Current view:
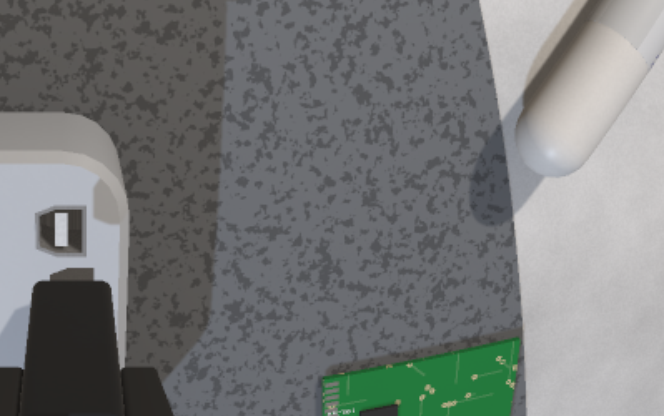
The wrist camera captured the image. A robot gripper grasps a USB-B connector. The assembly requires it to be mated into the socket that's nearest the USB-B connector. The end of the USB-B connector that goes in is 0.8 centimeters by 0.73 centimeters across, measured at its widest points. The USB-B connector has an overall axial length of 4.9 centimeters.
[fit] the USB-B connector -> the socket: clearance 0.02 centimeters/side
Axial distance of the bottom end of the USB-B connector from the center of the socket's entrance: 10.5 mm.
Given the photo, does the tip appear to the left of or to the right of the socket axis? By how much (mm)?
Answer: Right, 2.1 mm
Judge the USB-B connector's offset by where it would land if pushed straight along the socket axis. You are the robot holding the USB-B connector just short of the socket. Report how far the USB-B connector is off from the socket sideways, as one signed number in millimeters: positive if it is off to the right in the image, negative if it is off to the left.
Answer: +2.1 mm
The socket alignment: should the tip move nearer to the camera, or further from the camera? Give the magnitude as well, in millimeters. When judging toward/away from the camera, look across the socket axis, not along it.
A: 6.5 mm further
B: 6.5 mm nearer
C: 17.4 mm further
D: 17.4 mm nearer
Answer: B
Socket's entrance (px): [60, 231]
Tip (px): [71, 289]
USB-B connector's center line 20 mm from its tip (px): [71, 345]
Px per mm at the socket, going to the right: 5.6
